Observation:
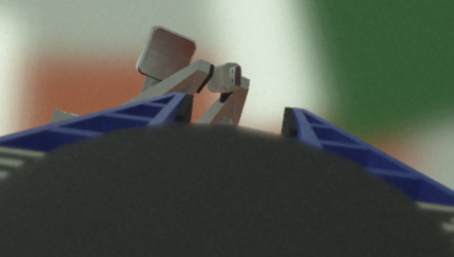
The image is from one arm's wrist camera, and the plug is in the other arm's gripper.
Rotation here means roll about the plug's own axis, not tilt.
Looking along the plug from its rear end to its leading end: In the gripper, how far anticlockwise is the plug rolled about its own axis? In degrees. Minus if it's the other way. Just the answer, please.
-19
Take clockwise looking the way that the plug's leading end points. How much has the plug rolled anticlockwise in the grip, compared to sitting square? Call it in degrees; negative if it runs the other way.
-19
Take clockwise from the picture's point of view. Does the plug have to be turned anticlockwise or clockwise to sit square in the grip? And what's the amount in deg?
Clockwise, 19 degrees
